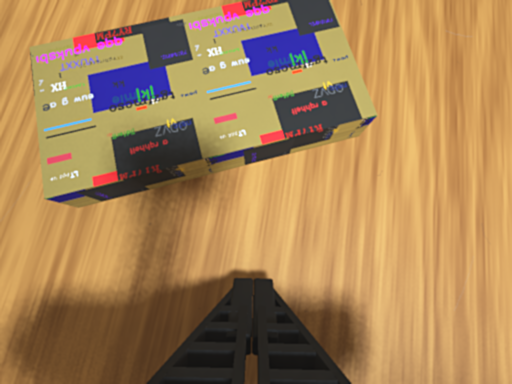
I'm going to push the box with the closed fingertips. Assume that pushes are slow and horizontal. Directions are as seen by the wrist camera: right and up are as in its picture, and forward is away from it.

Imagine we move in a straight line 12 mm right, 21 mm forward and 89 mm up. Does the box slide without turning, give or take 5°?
No

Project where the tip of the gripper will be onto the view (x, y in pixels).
(277, 95)

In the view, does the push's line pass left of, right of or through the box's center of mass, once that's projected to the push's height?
Right of it
